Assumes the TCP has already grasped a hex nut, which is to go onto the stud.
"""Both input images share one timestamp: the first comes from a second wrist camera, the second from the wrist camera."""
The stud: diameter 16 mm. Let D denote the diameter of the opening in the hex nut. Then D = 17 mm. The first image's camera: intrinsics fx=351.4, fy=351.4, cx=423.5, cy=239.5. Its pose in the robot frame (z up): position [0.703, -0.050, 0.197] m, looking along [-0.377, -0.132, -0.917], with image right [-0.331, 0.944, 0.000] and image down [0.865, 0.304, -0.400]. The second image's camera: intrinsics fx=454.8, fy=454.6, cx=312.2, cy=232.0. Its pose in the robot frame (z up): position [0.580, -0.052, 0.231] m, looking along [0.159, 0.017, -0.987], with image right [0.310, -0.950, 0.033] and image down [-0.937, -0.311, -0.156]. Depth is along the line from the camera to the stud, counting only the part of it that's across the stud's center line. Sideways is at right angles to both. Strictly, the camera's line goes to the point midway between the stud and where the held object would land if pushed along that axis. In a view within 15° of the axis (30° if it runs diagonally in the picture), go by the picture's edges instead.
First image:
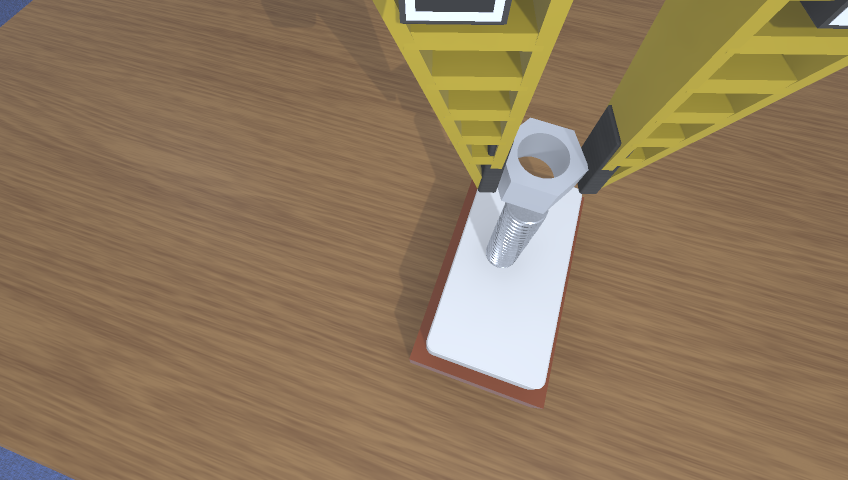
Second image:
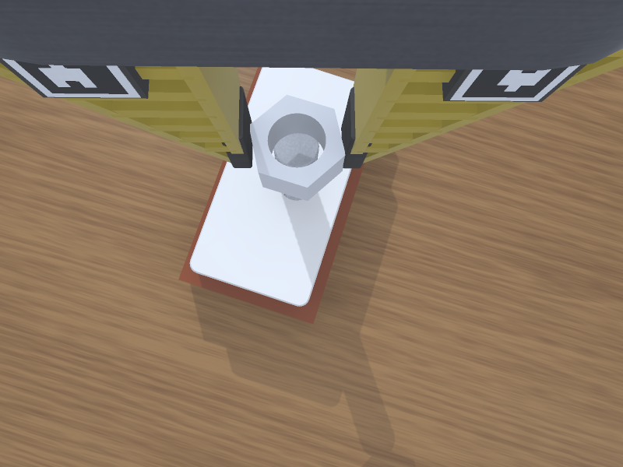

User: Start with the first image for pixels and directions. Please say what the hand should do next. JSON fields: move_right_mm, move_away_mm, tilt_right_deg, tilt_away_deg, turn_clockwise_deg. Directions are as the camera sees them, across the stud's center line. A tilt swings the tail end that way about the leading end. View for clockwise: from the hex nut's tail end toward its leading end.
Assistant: {"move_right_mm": 3.8, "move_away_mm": -5.8, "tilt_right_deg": -3, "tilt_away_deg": 2, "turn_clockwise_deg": 0}
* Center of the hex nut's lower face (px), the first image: x=530, y=176
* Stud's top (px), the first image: x=528, y=205
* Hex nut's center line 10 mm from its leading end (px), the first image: x=539, y=161
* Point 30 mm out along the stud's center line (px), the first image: x=556, y=154
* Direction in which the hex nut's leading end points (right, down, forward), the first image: [-0.03, 0.34, 0.94]
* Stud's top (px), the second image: x=296, y=145
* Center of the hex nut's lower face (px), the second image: x=298, y=157
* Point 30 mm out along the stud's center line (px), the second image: x=296, y=107
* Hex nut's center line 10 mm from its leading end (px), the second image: x=297, y=145
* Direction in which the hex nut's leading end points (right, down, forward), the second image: [-0.01, 0.22, 0.98]
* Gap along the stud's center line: 8.0 mm
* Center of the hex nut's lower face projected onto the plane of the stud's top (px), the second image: x=298, y=165
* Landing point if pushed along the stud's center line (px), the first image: x=524, y=188

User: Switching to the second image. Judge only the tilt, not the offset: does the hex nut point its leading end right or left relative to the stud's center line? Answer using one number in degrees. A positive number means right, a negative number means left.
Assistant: 2

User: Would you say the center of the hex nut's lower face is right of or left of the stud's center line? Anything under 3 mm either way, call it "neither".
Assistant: neither
